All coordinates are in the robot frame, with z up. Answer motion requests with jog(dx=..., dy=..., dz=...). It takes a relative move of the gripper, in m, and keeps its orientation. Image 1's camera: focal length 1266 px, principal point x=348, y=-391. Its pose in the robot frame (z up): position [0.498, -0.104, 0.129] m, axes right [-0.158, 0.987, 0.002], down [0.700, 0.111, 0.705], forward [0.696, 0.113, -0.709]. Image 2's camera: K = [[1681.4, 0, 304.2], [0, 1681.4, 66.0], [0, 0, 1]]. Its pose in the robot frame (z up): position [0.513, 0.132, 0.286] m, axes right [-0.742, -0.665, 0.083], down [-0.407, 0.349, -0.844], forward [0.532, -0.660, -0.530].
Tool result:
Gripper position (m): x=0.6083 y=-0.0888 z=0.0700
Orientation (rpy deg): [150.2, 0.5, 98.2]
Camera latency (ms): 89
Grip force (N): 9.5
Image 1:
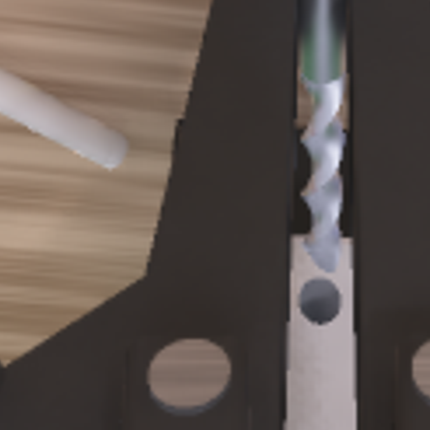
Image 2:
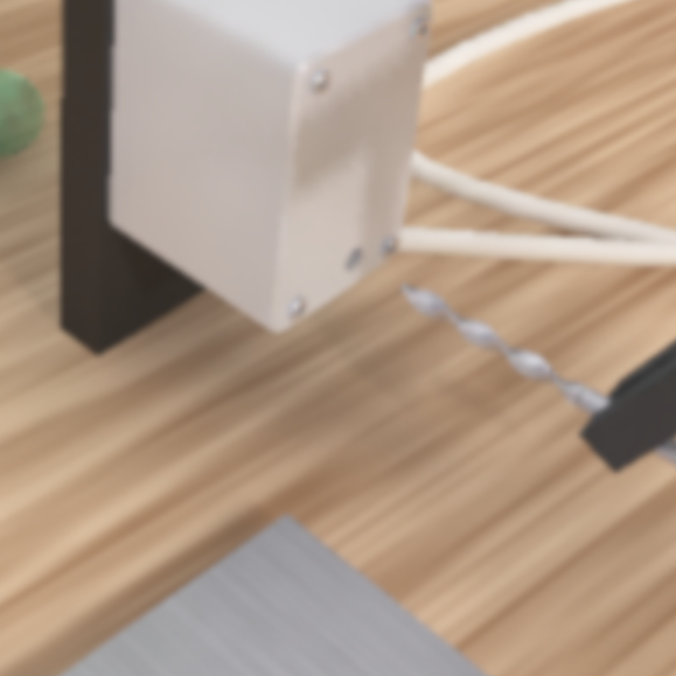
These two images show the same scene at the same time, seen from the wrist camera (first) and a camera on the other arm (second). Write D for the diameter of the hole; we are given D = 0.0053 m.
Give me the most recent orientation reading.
[150.2, 0.5, 98.2]
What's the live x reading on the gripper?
0.6083
